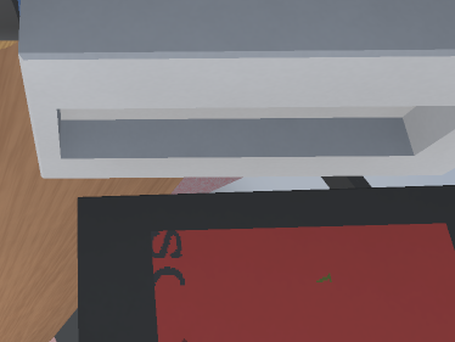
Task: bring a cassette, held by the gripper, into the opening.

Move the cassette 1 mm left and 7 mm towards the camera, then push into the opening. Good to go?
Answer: No. Turn the cassette 5° clockwise, as seen from its back end. Then make that move, and guide it straight in.

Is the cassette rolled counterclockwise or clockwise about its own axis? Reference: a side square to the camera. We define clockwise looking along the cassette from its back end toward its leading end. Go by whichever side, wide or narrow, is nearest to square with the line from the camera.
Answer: Clockwise

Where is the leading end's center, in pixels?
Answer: (273,208)

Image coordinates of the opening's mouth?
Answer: (253,134)

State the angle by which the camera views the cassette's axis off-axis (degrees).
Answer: 77°

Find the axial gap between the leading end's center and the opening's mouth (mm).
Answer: 9 mm

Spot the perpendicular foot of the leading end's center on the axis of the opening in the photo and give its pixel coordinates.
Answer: (264,197)

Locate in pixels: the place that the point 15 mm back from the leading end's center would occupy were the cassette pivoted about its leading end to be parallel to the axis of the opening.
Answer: (292,317)

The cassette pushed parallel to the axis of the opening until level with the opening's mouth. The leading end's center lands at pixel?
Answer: (262,148)
